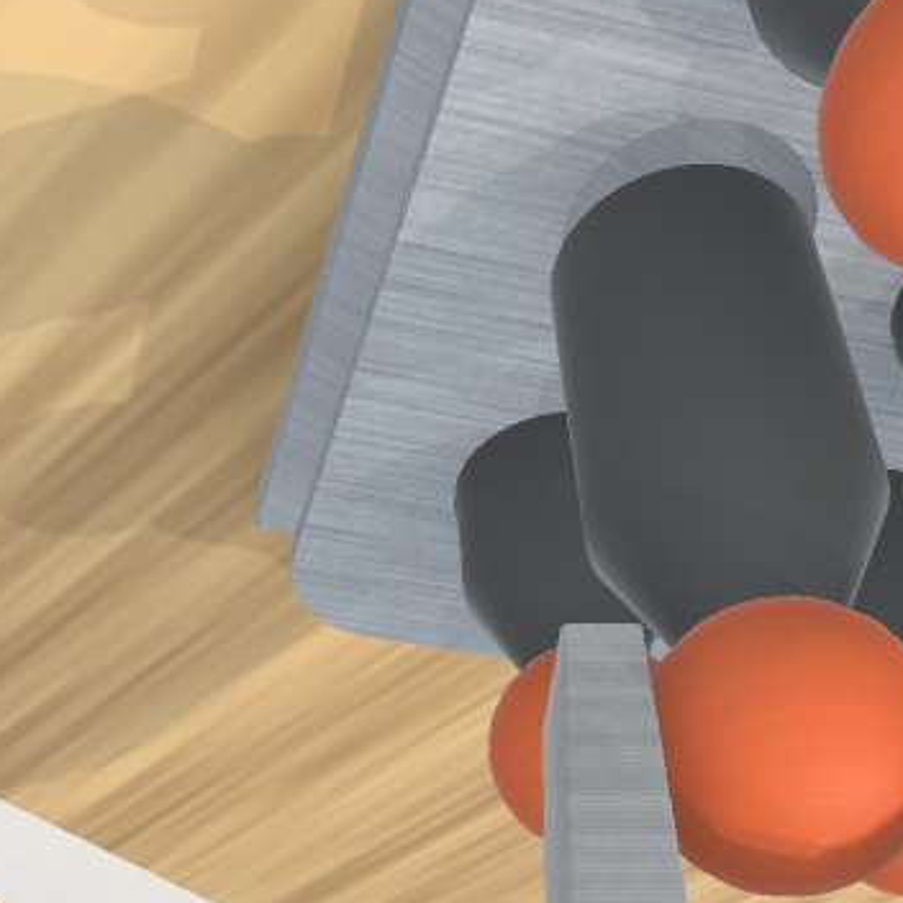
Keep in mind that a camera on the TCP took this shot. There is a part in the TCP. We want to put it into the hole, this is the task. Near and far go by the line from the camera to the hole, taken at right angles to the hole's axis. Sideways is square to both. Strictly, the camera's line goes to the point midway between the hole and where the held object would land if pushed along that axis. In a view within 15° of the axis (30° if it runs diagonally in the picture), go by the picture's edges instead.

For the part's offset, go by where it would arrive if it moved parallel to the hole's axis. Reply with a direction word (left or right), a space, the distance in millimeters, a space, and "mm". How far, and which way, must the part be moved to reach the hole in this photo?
right 1.5 mm
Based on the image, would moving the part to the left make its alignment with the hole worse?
Yes
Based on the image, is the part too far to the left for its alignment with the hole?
Yes
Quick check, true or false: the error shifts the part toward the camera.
True
